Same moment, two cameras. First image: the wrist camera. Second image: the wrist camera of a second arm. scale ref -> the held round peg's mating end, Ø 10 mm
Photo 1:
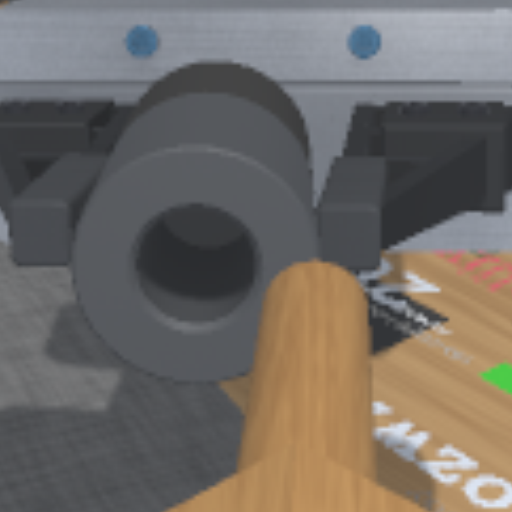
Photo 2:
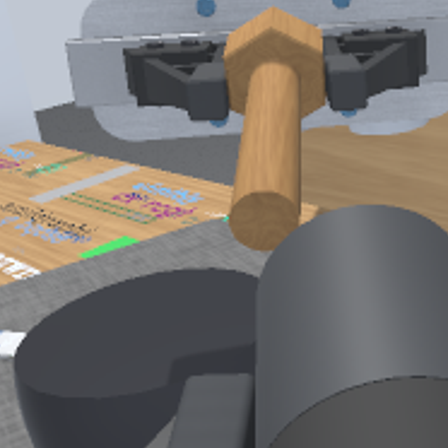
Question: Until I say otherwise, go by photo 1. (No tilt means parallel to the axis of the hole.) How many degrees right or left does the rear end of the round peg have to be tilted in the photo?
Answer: 2° right.

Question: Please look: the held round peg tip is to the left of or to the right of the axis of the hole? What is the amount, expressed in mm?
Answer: right, 12 mm

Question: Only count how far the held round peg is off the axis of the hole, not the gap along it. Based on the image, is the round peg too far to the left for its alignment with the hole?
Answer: No
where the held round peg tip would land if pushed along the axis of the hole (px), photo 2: (264, 296)
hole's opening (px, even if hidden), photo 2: (364, 294)
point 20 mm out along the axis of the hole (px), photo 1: (183, 335)
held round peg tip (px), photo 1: (315, 311)
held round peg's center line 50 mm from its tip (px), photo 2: (275, 86)
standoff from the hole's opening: 18 mm
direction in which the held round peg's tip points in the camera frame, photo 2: [0.10, 0.49, -0.87]
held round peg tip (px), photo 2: (264, 221)
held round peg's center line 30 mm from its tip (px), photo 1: (307, 448)
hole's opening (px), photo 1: (195, 268)
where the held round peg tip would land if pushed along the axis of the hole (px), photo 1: (310, 256)

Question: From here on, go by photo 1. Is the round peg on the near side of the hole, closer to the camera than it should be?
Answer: Yes

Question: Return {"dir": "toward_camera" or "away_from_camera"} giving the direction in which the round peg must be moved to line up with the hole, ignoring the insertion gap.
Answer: {"dir": "away_from_camera"}

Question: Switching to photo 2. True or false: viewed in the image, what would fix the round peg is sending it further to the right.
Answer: True

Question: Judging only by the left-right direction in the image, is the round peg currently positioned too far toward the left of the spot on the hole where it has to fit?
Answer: Yes
